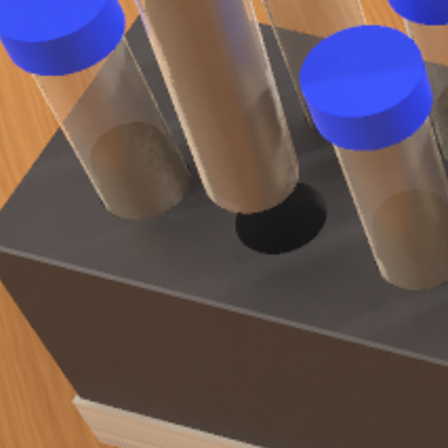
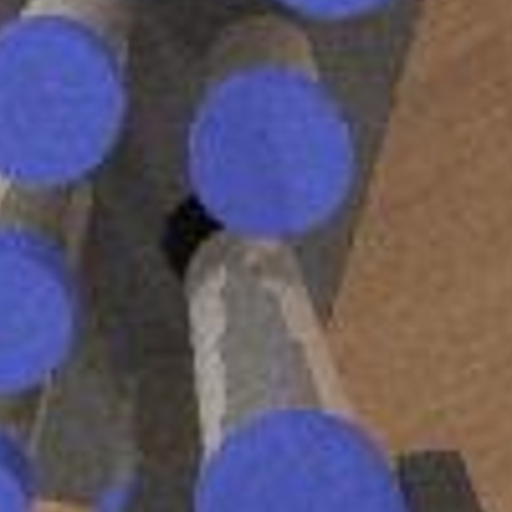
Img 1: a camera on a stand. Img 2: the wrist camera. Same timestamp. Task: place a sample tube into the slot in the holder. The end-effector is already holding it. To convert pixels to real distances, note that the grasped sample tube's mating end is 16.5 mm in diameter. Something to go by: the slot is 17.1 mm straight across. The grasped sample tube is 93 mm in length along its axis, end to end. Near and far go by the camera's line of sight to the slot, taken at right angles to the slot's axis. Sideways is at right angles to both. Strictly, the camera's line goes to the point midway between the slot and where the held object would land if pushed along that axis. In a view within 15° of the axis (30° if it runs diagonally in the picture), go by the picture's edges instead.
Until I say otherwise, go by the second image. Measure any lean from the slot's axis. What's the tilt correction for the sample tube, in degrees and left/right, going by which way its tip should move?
3° right
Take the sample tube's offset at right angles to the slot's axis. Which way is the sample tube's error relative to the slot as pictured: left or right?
Right
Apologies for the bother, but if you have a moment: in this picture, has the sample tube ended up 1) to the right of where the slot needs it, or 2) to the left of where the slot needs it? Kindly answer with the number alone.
1
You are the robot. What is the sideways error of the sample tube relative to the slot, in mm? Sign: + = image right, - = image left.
+4.0 mm
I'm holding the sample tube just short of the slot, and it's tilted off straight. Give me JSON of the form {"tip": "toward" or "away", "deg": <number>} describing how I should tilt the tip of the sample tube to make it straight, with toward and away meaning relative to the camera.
{"tip": "toward", "deg": 5}
